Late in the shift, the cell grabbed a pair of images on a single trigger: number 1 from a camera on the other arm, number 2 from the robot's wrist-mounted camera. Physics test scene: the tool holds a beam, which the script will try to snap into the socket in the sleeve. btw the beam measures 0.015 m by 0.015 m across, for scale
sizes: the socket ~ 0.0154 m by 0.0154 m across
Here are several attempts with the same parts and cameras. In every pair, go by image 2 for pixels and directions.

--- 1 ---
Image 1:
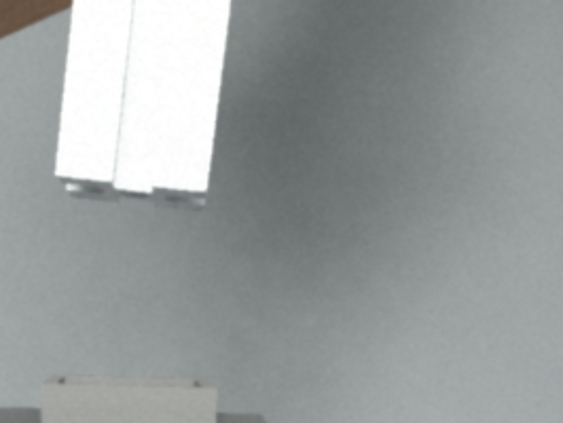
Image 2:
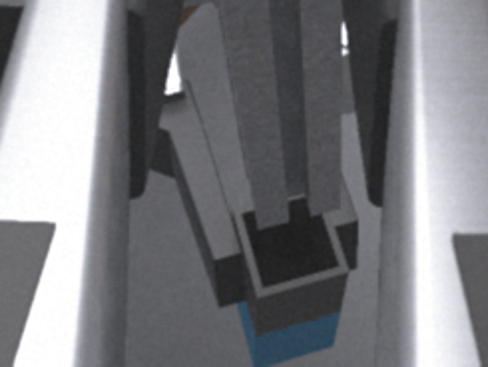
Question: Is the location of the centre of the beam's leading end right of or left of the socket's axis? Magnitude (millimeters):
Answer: Left, 1 mm
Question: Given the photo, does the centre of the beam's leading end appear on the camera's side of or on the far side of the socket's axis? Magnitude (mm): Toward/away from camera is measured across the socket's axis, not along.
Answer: Far side, 3 mm
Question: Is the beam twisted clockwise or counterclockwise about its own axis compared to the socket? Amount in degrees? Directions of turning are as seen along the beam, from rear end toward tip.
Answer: Clockwise, 3 deg

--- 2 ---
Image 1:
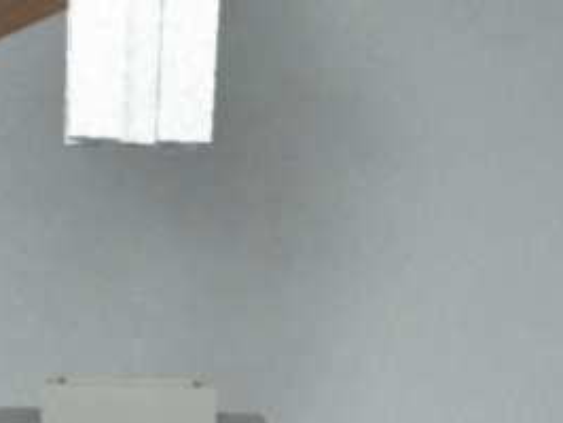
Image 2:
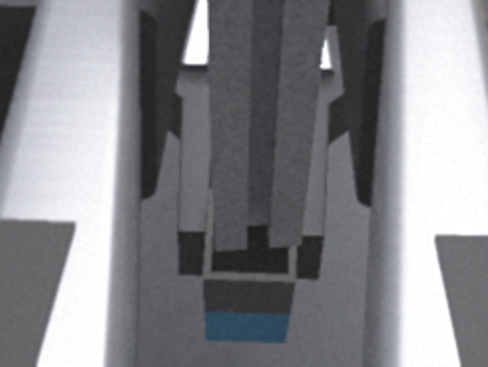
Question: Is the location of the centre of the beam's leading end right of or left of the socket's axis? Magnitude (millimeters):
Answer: 0 mm
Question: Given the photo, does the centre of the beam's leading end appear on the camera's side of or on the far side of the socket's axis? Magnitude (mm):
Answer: Camera's side, 5 mm
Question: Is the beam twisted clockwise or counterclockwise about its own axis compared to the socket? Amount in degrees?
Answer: Counterclockwise, 6 deg

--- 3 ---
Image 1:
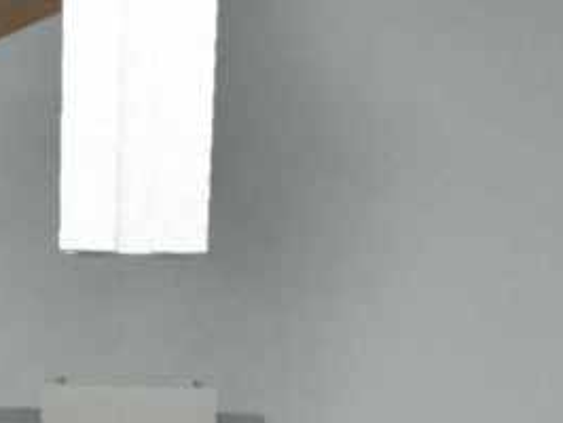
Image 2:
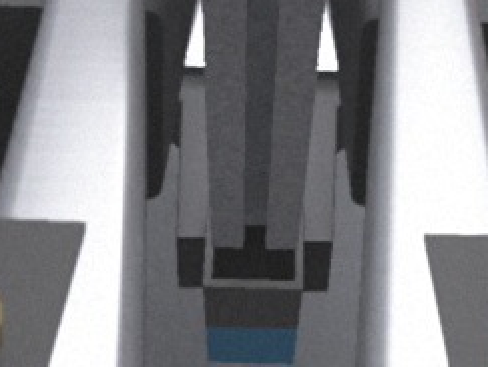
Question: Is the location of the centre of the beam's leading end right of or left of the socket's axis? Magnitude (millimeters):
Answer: 0 mm
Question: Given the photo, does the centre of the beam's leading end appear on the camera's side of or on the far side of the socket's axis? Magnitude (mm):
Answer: 0 mm
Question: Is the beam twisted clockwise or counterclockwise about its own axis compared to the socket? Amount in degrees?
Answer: 0 deg
